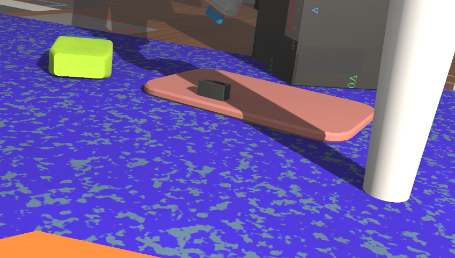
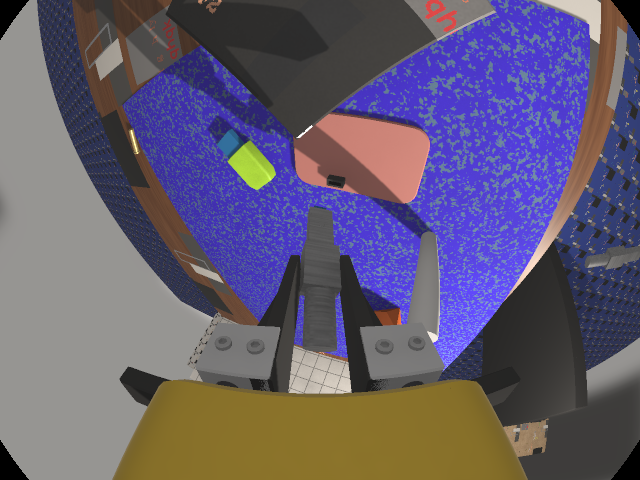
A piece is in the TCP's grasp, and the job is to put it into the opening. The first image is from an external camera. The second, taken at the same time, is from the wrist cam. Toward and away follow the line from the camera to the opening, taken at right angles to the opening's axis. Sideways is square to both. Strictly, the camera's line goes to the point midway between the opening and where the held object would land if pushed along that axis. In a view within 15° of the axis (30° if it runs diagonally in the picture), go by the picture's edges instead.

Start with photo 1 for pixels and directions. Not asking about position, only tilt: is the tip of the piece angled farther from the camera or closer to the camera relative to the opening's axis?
farther

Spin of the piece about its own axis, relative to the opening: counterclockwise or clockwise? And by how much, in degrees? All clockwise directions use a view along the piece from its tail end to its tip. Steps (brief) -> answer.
Across its tip, its midline runs from (206, 13) to (219, 23)
Matched to the opening, that would run from (205, 13) to (221, 24)
So it's rolled about 15° clockwise
=> clockwise, 15°

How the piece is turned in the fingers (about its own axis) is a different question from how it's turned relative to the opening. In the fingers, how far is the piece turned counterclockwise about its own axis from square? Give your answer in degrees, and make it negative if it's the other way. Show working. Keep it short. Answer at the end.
Across its tip, its midline runs from (206, 13) to (219, 23)
Square in the fingers, that would run from (205, 13) to (221, 24)
So it's rolled about 15° clockwise
=> -15

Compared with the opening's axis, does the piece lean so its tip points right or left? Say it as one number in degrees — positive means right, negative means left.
-17

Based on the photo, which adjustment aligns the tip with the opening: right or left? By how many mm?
right, 3.4 mm

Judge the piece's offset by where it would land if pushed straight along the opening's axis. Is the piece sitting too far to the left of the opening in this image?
Yes

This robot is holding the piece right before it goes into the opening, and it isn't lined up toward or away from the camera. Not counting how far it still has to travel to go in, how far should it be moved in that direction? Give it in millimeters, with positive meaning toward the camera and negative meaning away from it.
-1.7 mm

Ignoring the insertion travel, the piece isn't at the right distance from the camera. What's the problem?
It's too close to the camera.
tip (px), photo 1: (213, 18)
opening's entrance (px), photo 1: (214, 82)
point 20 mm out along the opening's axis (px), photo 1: (220, 32)
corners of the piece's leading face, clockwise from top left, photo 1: (205, 13), (208, 14), (221, 24), (218, 23)
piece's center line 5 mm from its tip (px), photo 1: (218, 6)
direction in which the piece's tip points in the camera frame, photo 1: [-0.40, 0.81, 0.42]
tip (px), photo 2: (319, 207)
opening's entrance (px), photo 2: (334, 183)
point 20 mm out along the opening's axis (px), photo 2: (325, 200)
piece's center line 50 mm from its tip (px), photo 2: (319, 273)
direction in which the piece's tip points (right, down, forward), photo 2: [0.00, -0.73, 0.69]
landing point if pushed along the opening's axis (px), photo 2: (331, 186)
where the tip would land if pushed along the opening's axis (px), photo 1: (206, 82)

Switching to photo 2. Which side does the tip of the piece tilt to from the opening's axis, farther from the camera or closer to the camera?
farther

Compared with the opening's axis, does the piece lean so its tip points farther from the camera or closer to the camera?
farther

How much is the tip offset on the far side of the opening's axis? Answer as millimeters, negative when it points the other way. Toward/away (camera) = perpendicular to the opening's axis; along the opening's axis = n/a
3.7
